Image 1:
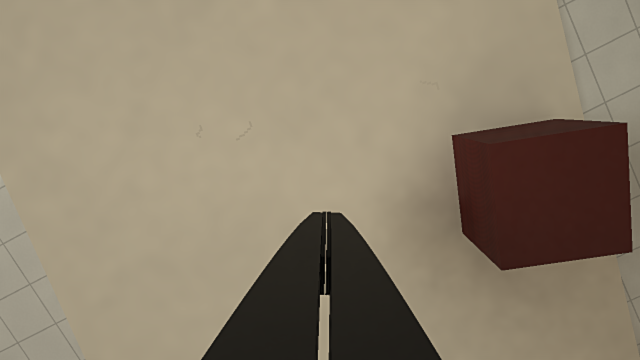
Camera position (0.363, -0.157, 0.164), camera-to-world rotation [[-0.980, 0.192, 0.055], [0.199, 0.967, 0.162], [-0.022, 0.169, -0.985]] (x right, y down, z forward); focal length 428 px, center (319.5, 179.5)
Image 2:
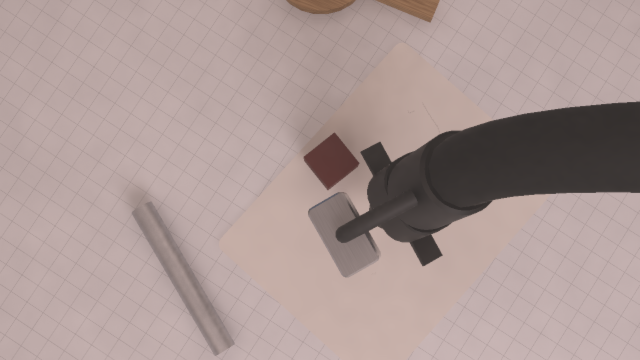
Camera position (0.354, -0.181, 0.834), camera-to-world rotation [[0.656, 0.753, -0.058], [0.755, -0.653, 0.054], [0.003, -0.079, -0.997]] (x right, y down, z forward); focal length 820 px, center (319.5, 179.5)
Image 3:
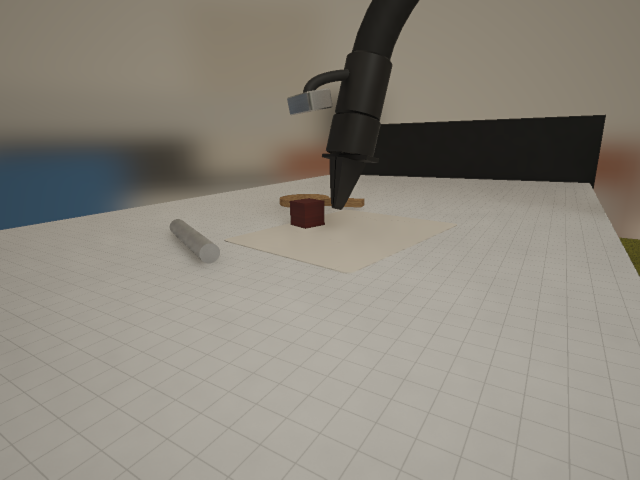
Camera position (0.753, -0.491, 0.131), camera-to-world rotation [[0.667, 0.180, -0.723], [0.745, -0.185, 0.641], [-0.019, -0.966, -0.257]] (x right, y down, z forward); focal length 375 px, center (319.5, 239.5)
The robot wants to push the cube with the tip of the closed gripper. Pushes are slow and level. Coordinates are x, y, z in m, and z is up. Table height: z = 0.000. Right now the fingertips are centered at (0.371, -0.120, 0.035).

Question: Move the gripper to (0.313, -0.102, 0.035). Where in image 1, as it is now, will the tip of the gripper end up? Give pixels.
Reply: (520, 249)

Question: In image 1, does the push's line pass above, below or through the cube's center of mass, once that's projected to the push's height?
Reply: Below it

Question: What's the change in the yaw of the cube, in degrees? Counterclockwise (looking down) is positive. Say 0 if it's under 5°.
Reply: 20
